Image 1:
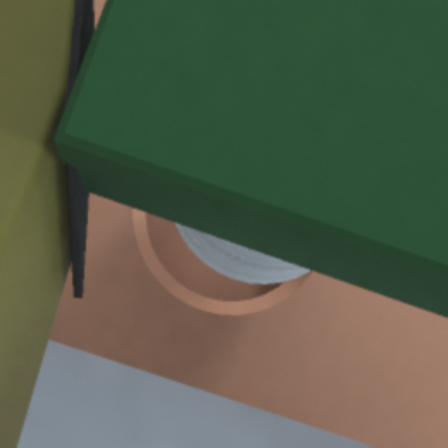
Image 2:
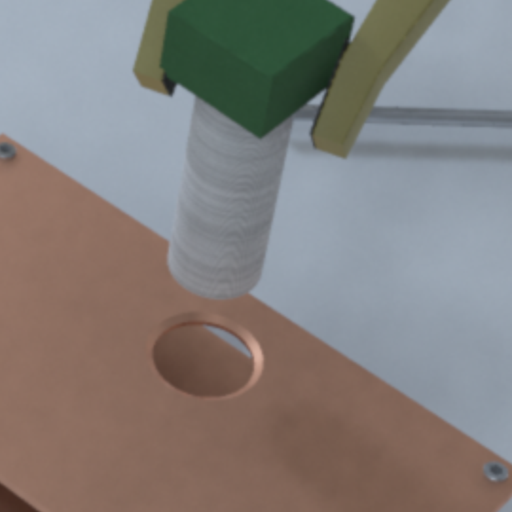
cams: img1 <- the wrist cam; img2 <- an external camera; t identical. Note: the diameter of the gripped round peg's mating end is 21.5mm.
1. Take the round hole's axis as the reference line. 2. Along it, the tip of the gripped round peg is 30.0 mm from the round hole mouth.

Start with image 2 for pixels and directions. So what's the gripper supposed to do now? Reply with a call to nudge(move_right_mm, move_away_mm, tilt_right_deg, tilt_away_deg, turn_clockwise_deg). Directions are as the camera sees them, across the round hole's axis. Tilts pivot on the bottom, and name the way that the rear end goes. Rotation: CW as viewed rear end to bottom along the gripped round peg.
nudge(1.3, -0.3, 0, 2, 0)
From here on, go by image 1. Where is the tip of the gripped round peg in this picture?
(260, 188)
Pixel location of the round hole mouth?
(230, 212)
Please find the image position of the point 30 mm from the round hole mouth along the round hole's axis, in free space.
(248, 188)
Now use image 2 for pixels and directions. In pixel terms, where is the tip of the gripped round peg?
(214, 263)
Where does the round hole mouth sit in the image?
(204, 355)
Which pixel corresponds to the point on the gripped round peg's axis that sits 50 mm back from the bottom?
(244, 106)
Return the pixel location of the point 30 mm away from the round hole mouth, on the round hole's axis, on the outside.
(220, 265)
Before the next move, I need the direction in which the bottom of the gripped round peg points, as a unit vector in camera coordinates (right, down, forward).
[-0.04, 0.74, 0.67]
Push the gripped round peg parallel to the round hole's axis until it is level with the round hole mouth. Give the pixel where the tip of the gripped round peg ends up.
(198, 353)
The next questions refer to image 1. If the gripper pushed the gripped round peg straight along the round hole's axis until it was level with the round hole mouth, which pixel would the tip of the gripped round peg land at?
(240, 213)
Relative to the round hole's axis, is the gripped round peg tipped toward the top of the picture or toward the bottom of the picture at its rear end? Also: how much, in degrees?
Up, 2 degrees
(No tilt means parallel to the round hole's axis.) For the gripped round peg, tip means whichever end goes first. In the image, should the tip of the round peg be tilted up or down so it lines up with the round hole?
up
